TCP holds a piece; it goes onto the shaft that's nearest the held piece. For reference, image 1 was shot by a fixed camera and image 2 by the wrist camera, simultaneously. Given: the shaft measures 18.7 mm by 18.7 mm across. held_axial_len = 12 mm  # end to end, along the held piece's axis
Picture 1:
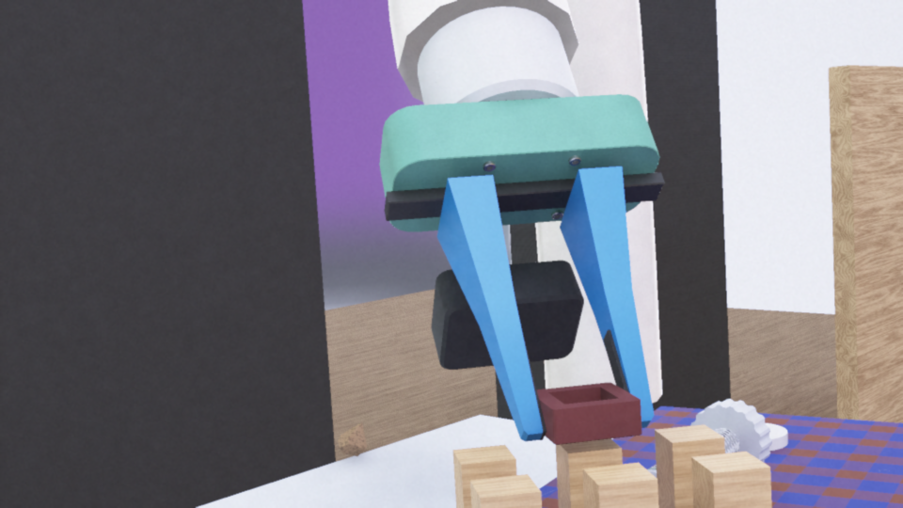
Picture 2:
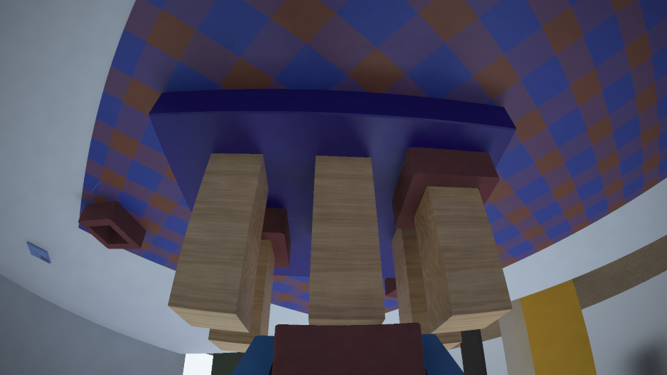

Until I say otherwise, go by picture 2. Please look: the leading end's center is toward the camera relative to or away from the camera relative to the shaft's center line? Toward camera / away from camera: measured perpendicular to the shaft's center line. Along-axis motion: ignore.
Toward
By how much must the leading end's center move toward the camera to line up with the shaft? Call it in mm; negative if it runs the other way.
-4
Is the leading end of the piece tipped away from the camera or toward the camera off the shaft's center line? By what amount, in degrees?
0°
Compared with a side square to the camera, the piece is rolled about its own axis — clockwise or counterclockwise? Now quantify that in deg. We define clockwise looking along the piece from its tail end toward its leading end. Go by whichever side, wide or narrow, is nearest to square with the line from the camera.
Clockwise, 2°
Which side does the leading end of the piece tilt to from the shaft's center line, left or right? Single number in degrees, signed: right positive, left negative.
0
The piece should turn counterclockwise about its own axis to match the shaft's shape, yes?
No
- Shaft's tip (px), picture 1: (587, 443)
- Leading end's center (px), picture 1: (584, 429)
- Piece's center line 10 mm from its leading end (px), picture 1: (583, 401)
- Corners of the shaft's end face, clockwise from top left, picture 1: (554, 439), (606, 434), (621, 448), (568, 453)
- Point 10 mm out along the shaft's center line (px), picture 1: (586, 415)
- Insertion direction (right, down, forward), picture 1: [0.06, 0.99, 0.10]
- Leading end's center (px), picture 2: (346, 340)
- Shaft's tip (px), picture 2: (344, 329)
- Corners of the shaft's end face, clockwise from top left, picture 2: (308, 318), (385, 318), (373, 336), (309, 336)
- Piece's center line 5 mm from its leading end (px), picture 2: (346, 359)
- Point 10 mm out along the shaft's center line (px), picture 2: (344, 365)
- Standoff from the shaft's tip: 4 mm
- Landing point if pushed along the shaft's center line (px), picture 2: (346, 325)
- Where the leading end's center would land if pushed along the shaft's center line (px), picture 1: (585, 440)
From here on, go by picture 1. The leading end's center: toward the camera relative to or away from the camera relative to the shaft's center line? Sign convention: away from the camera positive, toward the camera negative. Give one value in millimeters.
4
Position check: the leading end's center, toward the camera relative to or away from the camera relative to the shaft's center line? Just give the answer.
Away
